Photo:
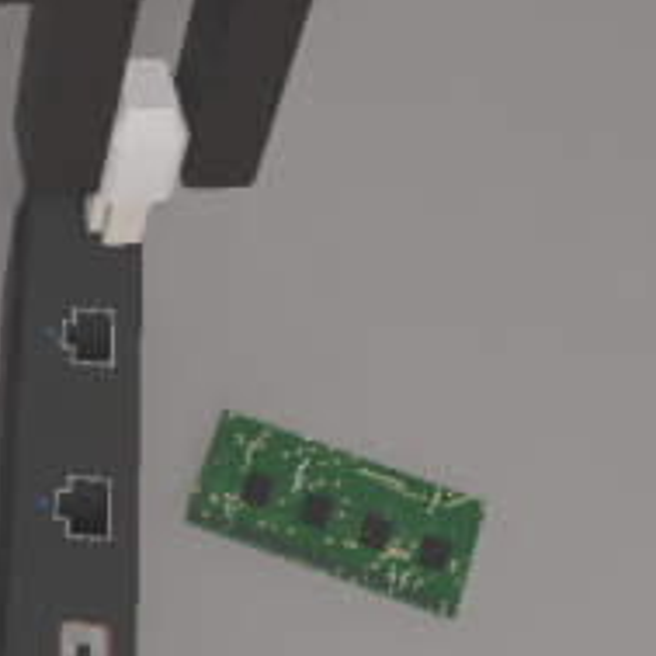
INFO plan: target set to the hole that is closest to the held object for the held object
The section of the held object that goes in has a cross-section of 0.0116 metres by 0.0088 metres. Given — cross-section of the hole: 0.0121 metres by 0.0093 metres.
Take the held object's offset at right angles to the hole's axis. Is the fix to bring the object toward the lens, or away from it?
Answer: Away from the lens, 2.1 mm.
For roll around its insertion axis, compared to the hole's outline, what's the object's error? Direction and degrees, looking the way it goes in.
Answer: Counterclockwise 11°
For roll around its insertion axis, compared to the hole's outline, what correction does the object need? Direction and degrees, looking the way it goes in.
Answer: Clockwise 11°
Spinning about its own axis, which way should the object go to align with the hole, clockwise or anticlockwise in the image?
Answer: It should go clockwise.
